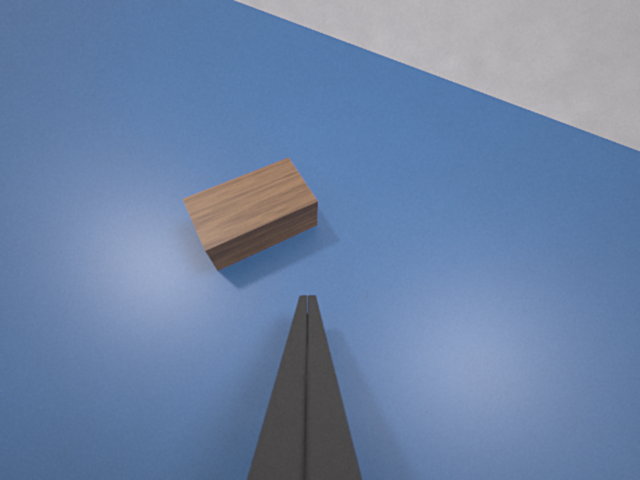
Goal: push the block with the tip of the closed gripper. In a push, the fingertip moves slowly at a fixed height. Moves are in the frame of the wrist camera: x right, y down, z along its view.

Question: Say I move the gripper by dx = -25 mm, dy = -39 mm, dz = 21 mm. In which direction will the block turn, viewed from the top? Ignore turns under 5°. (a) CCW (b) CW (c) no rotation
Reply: c

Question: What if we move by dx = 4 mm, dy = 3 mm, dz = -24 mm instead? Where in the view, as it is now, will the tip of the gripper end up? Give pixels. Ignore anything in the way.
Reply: (318, 332)

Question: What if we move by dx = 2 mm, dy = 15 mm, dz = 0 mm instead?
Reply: (312, 343)

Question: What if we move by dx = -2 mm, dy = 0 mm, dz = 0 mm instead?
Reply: (301, 307)

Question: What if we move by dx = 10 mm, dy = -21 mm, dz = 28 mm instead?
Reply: (330, 251)

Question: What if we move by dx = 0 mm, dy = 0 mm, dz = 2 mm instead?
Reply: (308, 305)
